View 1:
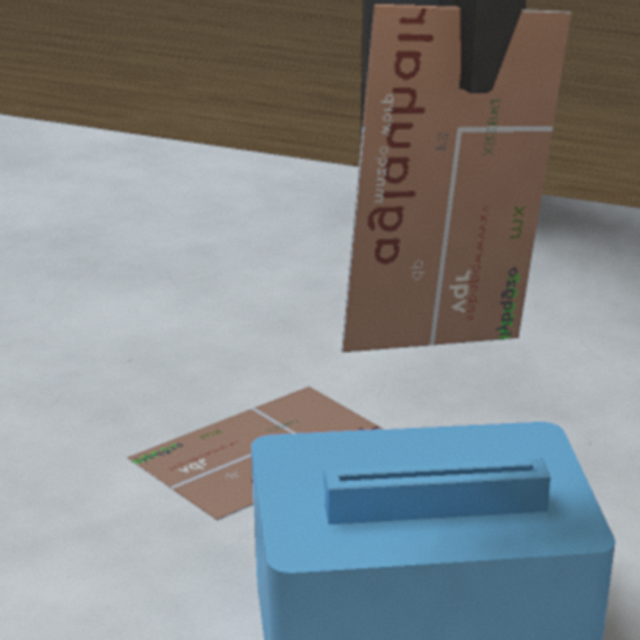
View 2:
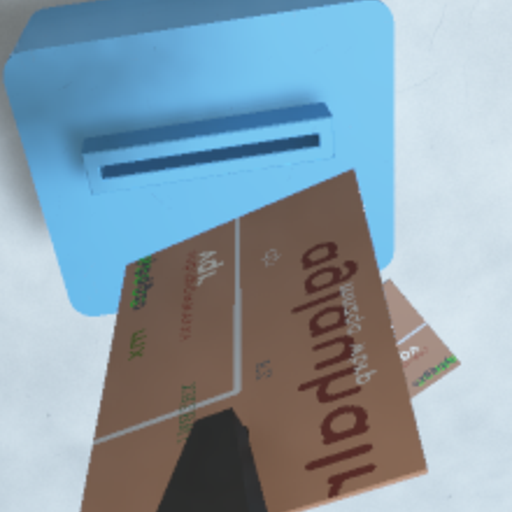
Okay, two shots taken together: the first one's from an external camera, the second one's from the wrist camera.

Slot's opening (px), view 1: (437, 472)
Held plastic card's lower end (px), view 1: (432, 345)
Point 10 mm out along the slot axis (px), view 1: (439, 441)
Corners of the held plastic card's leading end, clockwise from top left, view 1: (345, 351), (513, 338), (514, 339), (347, 353)
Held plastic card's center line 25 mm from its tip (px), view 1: (444, 255)
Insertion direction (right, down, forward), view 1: [-0.04, 0.81, 0.59]
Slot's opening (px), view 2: (210, 156)
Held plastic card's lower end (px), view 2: (235, 219)
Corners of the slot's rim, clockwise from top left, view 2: (99, 167), (319, 133), (319, 146), (102, 179)
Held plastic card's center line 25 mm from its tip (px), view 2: (235, 283)
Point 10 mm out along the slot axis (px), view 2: (212, 170)
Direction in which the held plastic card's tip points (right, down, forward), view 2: [-0.02, -0.70, 0.72]
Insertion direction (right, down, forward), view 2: [-0.11, -0.63, 0.77]
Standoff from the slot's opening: 40.0 mm
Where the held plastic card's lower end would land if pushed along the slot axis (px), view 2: (222, 154)
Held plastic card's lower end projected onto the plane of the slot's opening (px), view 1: (427, 473)

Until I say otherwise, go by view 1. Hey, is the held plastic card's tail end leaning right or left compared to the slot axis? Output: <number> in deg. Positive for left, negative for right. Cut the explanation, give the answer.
-5

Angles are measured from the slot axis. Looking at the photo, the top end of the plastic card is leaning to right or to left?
right

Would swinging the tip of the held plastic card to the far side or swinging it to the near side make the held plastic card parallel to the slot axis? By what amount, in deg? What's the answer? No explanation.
5° to the far side

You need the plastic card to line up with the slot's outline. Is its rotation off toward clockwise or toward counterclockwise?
It's off toward counterclockwise.

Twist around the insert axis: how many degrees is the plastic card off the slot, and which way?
18°, counterclockwise

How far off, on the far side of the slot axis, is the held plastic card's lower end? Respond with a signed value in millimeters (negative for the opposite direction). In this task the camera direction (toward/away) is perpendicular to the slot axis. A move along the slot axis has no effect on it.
-0.6
